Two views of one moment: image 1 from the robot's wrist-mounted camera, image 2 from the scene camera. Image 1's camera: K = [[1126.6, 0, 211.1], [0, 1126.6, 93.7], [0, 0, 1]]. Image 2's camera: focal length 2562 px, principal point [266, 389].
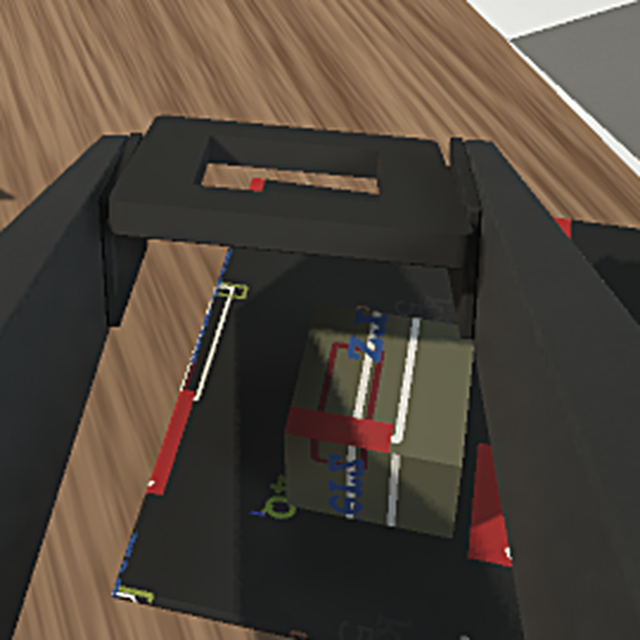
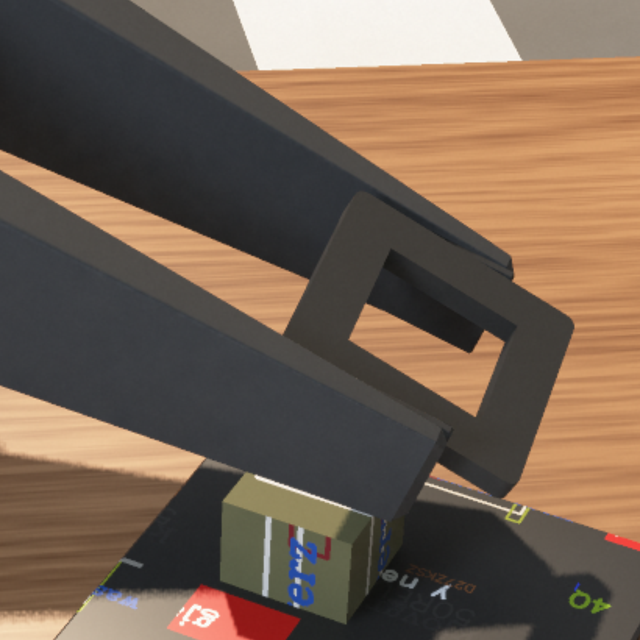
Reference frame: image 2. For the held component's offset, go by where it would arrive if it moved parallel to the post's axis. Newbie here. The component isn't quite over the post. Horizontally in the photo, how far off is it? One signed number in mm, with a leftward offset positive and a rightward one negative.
-15 mm
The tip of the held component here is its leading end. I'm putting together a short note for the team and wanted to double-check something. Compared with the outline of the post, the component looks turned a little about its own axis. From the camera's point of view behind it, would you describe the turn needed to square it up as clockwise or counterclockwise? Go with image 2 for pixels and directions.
Clockwise
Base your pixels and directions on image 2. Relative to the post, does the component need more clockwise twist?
Yes.
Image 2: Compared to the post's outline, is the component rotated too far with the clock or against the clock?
against
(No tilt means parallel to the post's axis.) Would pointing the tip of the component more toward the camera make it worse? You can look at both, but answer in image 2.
No
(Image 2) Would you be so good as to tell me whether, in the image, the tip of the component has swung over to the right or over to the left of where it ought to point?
It has swung 24° over to the left.
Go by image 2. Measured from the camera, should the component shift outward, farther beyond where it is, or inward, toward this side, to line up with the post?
Inward
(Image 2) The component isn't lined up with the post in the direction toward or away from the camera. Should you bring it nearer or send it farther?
Nearer
